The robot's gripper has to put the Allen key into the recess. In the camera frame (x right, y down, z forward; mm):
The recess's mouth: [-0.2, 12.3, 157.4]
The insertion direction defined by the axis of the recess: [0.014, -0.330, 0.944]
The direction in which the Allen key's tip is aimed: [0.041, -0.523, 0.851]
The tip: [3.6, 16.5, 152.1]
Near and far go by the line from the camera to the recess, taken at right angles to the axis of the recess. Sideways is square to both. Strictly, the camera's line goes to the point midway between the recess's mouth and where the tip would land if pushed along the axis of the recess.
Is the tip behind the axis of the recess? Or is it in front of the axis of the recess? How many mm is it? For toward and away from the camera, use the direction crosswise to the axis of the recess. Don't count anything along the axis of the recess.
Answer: behind, 2.2 mm
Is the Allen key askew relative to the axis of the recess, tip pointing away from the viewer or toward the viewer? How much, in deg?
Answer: toward, 12°
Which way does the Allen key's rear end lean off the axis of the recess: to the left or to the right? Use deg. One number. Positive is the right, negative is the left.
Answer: -2
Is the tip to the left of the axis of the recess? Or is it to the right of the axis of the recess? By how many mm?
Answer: right, 3.9 mm
